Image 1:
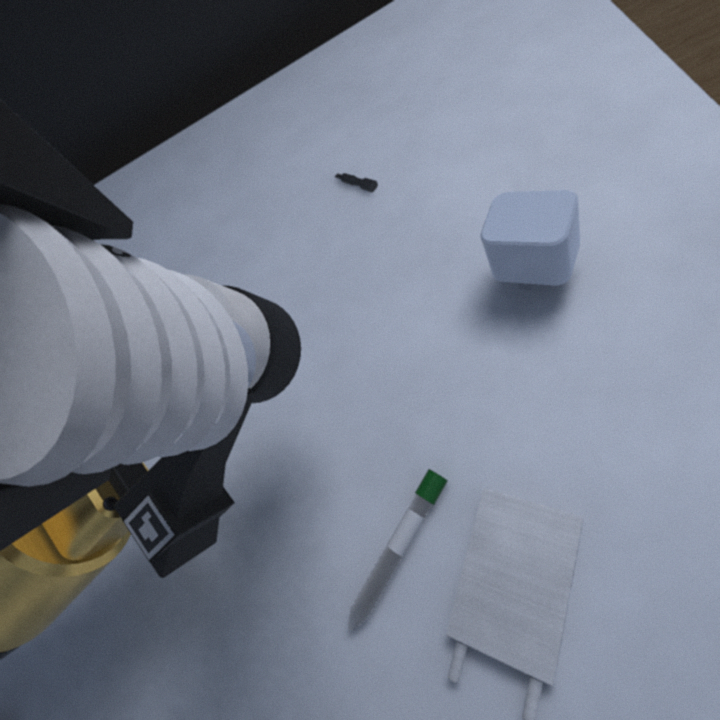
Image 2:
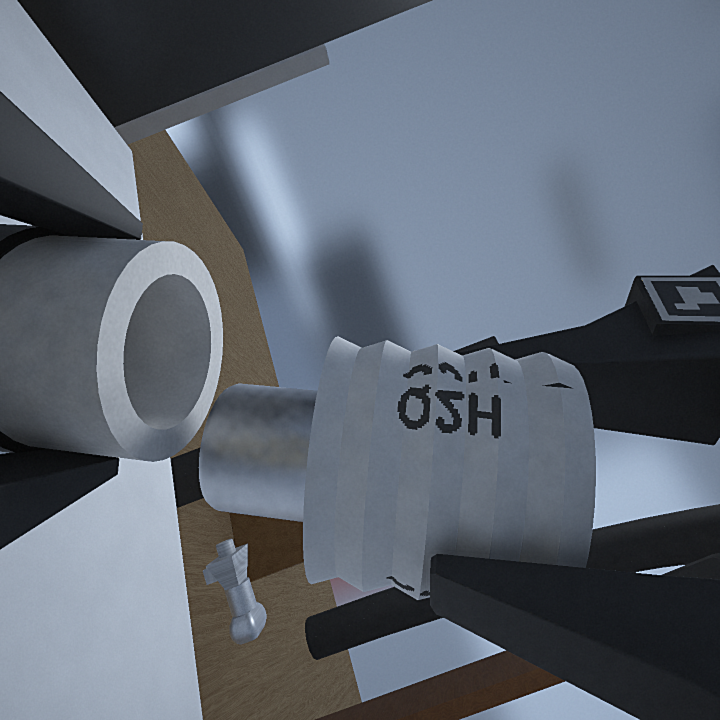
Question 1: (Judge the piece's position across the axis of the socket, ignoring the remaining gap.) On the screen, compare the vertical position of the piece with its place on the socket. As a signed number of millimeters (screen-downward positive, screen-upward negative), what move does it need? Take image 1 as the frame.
-5.2 mm
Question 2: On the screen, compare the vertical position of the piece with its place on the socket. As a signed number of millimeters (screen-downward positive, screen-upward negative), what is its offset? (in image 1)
+5.2 mm
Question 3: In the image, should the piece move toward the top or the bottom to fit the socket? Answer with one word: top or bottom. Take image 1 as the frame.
top
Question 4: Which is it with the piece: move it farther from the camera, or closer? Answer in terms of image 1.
Move it farther from the camera, 18.4 mm.
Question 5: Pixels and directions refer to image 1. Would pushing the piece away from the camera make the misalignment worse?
No
